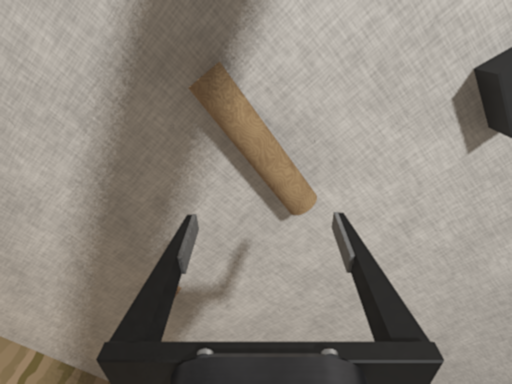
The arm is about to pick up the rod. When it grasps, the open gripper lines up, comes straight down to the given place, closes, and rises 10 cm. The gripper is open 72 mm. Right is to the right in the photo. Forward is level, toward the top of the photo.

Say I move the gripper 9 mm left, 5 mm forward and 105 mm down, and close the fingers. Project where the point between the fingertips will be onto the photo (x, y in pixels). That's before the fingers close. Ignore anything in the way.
[252, 139]

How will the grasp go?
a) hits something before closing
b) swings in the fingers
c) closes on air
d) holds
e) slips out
e
